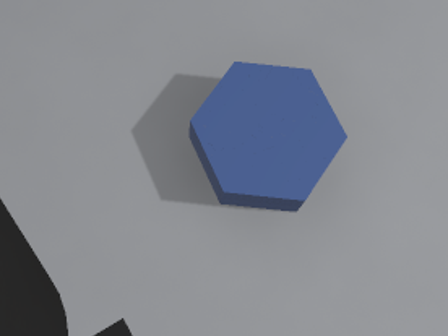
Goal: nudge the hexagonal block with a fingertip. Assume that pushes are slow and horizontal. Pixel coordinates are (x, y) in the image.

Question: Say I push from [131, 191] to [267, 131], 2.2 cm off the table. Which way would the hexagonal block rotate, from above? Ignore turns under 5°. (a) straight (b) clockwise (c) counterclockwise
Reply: a
